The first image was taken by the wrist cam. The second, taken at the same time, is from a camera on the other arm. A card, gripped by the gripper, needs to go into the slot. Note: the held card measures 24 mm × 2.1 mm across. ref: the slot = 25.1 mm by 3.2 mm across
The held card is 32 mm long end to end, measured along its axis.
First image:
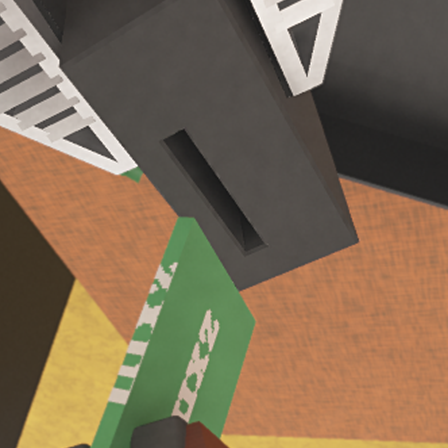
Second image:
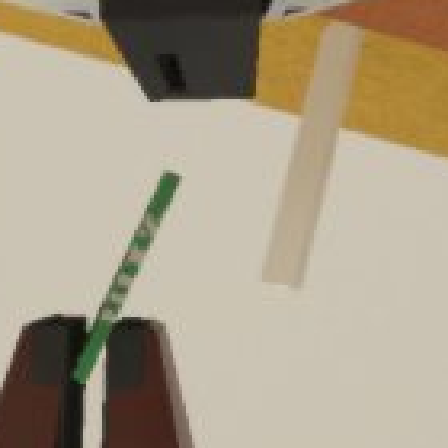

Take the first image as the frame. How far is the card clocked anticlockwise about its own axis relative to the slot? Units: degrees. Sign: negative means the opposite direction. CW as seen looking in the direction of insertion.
-9
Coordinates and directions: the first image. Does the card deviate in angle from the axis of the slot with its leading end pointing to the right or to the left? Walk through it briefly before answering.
Leading end at x=221, y=272
10 mm back along its center line: x=197, y=343
If it were straight, that would be at x=229, y=335
The difference has a component of 33.3 px to the left
At about 8.54 px/mm, that's 33.3 / 8.54 = 3.9 mm
Its back end leans asin(3.9 / 10) = 23° that way, so its leading end points to the right
Final answer: Right
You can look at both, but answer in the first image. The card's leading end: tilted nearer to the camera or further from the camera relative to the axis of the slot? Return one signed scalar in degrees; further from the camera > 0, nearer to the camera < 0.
-13
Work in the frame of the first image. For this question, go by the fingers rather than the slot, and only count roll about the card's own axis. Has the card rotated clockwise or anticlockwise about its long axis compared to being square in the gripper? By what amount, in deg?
Clockwise, 9°
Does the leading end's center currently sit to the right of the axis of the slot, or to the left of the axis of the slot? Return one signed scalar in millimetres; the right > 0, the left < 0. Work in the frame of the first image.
-0.9
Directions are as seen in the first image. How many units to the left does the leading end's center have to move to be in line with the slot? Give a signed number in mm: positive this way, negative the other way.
-0.9
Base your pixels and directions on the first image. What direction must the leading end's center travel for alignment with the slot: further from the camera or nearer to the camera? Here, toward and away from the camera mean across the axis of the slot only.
Further
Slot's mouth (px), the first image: x=217, y=197
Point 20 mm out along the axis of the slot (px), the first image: x=232, y=303
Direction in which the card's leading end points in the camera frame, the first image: [0.34, -0.85, 0.39]
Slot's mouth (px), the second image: x=172, y=75
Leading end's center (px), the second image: x=172, y=173
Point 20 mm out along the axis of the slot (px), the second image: x=174, y=196
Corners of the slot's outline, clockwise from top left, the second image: x=154, y=55, x=175, y=54, x=187, y=92, x=170, y=92
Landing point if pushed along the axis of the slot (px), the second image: x=171, y=72
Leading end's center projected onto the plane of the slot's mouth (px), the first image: x=210, y=187
